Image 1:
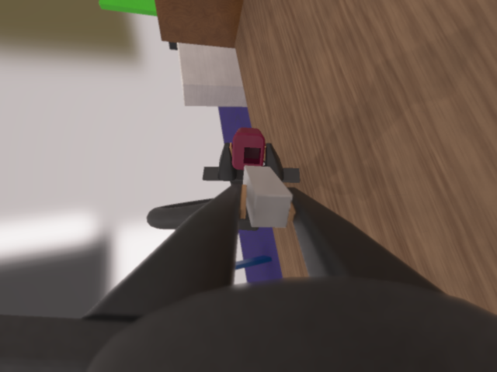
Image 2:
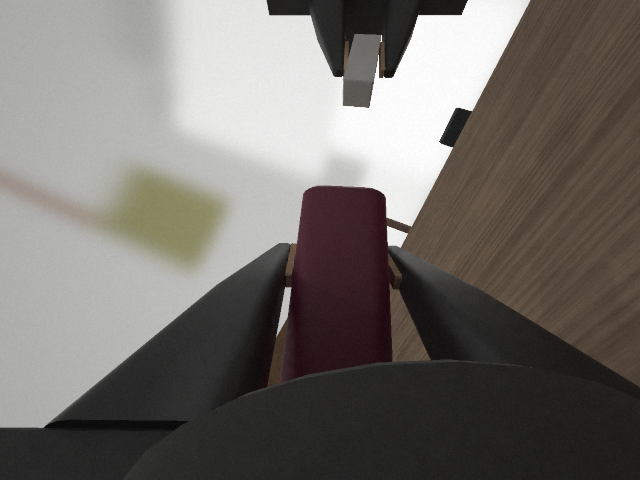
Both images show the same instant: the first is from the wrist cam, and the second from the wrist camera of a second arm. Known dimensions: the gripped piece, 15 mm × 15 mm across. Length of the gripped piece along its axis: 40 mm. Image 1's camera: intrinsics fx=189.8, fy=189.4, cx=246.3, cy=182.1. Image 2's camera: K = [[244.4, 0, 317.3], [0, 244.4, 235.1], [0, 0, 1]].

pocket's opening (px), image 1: (252, 155)
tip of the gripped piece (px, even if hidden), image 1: (255, 177)
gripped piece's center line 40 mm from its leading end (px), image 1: (271, 211)
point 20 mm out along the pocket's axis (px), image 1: (252, 161)
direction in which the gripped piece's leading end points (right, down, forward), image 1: [-0.12, -0.36, 0.92]
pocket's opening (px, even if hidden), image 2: (352, 206)
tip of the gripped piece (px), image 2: (356, 94)
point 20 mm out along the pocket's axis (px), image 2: (353, 166)
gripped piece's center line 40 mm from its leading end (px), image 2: (366, 49)
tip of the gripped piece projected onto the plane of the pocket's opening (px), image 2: (354, 208)
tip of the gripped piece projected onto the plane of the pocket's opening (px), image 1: (253, 154)

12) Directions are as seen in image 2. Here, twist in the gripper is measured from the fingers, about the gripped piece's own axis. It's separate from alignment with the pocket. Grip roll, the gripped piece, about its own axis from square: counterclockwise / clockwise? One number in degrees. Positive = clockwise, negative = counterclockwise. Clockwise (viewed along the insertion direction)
+2

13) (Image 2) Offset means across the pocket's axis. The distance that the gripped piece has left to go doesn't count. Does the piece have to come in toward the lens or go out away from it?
in

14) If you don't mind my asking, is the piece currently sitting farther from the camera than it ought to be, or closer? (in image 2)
farther
